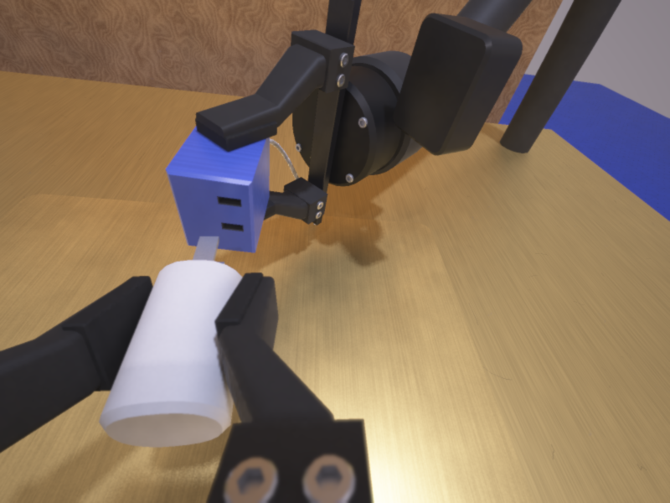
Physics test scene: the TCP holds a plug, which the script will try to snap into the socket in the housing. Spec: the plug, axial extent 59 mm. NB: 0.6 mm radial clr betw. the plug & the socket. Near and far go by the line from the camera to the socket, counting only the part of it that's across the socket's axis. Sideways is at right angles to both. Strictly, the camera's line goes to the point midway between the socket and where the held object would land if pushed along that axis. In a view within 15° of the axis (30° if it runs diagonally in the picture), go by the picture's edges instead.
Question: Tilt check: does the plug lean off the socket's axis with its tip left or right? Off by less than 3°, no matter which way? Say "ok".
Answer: Left
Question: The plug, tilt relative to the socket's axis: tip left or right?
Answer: Left
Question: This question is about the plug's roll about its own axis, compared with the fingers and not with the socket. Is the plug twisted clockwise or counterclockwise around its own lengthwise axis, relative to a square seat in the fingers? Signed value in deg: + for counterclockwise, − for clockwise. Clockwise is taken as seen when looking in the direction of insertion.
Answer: -7
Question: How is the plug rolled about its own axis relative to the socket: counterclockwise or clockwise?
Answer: Counterclockwise
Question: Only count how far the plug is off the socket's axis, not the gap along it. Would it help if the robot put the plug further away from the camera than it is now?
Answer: No
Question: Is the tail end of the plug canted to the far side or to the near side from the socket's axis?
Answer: Near side
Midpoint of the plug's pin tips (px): [213, 250]
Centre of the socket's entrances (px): [231, 215]
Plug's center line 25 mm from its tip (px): [199, 306]
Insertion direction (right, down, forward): [0.00, -0.74, 0.67]
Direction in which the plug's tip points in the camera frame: [-0.12, -0.69, 0.71]
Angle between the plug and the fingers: 24°
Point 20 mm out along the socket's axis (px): [216, 254]
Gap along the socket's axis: 12.5 mm
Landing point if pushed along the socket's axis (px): [222, 227]
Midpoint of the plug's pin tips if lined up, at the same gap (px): [222, 238]
